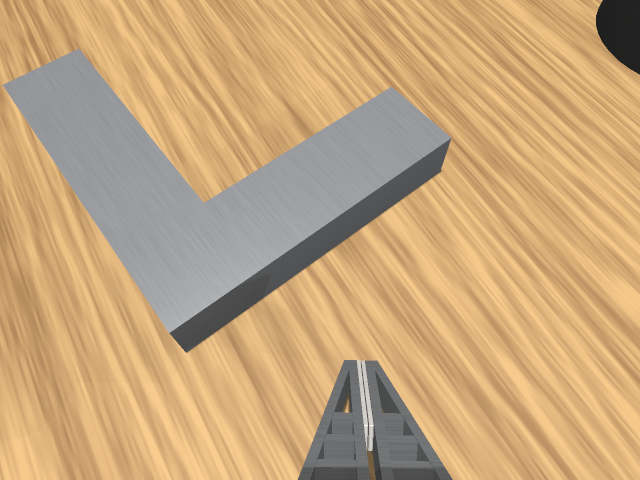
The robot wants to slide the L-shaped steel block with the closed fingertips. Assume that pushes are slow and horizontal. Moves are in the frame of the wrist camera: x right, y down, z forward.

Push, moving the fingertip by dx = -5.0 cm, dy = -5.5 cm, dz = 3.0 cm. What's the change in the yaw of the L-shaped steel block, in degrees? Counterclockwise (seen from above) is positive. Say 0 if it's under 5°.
0
